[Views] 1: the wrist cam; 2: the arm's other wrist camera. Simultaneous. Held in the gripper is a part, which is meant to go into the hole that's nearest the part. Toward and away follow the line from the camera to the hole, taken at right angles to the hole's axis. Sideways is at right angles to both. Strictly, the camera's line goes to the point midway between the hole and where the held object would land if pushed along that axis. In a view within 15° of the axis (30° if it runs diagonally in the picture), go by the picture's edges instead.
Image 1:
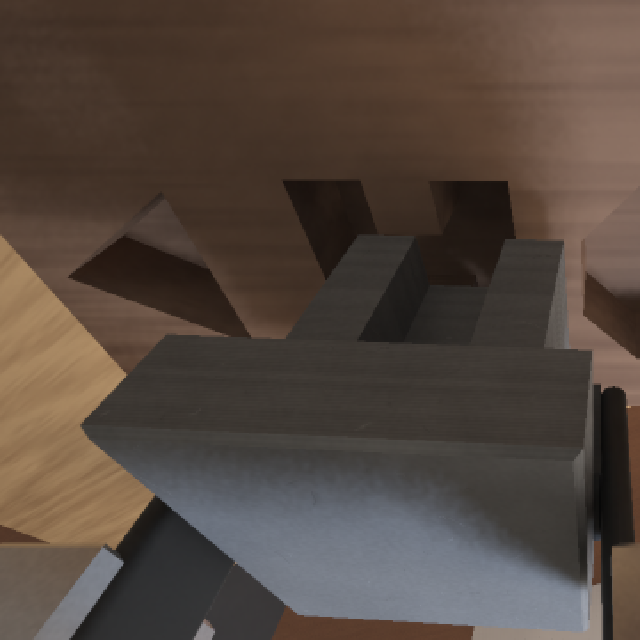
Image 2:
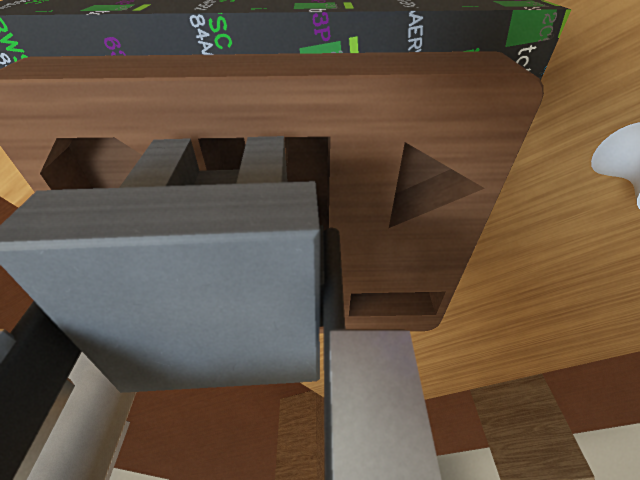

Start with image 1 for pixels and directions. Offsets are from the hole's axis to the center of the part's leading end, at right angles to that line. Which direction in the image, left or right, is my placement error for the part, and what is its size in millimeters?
Right, 13.4 mm

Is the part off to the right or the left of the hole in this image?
The right

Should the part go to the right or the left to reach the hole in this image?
The left

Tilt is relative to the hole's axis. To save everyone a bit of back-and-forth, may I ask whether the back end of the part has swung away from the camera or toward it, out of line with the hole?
Away
